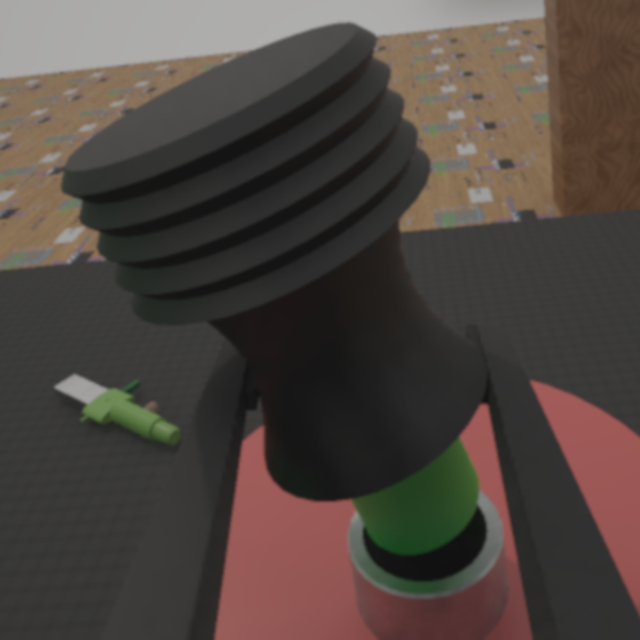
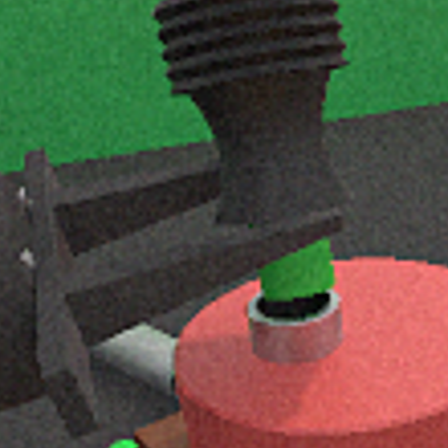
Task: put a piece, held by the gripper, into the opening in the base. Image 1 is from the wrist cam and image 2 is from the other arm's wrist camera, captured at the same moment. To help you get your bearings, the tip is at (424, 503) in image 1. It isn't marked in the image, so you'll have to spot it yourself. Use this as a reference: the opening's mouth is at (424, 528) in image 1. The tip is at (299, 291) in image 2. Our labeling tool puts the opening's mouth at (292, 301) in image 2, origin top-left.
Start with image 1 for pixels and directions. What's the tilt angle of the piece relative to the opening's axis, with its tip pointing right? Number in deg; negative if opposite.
16.7
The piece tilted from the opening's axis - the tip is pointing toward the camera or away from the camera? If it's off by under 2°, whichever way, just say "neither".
neither
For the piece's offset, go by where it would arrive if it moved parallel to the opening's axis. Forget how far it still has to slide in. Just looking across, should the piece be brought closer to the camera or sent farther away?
closer
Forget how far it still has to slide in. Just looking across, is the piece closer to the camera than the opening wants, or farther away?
farther away
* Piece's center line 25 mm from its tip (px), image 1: (362, 382)
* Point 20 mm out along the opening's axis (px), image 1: (411, 424)
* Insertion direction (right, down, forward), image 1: [0.12, 0.94, 0.31]
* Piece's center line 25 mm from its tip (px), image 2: (281, 196)
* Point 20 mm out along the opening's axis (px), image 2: (283, 231)
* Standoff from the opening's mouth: 3 mm
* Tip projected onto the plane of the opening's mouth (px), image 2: (301, 300)
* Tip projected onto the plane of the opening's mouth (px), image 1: (425, 517)
